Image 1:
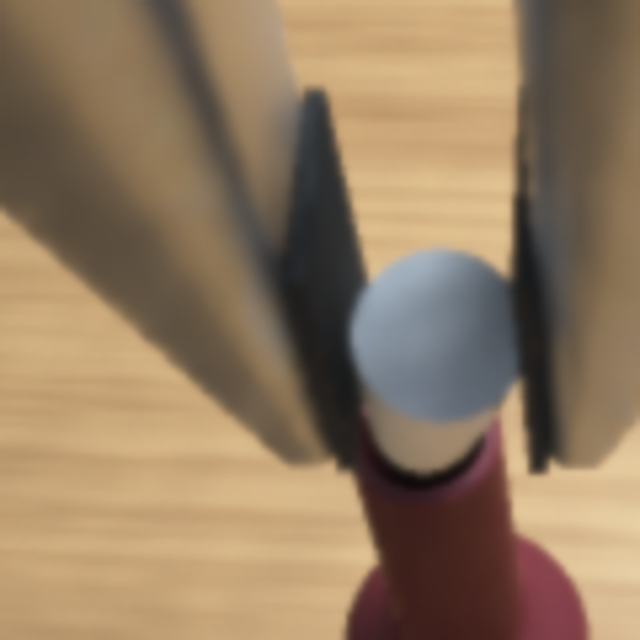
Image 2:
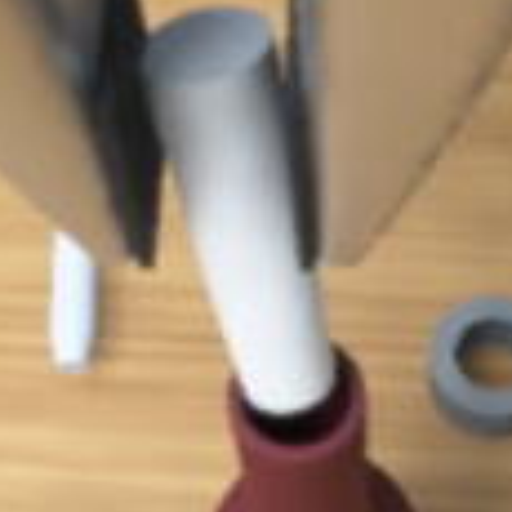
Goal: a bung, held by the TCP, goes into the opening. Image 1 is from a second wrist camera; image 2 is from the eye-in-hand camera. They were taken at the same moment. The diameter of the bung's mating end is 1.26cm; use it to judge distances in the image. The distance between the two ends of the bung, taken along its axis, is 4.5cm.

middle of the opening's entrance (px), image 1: (422, 433)
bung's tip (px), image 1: (424, 419)
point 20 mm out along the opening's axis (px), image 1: (400, 330)
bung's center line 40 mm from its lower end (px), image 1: (439, 346)
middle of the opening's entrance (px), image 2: (296, 394)
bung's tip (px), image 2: (289, 377)
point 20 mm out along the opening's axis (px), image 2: (286, 316)
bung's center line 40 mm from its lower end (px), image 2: (215, 85)
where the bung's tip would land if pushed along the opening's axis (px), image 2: (290, 390)
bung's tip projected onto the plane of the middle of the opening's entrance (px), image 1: (428, 437)
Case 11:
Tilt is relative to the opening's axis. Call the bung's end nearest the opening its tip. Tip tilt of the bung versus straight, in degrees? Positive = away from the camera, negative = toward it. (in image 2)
-21.3°
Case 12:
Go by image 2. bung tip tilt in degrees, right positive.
5.1
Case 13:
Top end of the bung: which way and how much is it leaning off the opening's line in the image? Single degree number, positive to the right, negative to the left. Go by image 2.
-5.1°
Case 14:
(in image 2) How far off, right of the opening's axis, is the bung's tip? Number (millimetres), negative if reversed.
-0.5
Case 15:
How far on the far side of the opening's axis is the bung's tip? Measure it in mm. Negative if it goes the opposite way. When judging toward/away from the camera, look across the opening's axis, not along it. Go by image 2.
+0.5
